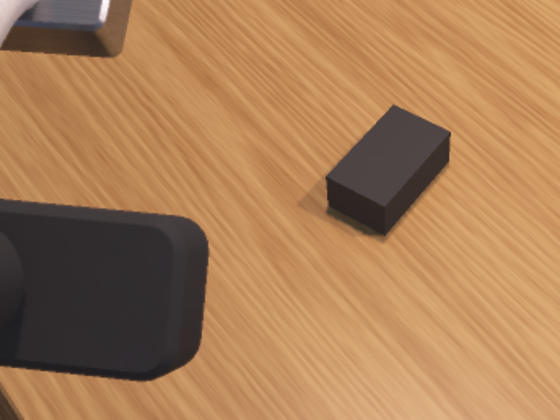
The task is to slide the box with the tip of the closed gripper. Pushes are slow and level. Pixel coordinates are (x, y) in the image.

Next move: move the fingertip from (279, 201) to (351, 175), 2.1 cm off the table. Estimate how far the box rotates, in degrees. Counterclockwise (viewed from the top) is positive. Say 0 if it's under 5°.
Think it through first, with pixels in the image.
In the image, it goes mostly right.
The center of mass is at (389, 168). Projected to the push's height, it's at (389, 162).
The push's line passes through the center of mass.
Pushing right, through the center of mass, slides it with almost no turn.
Answer: 0
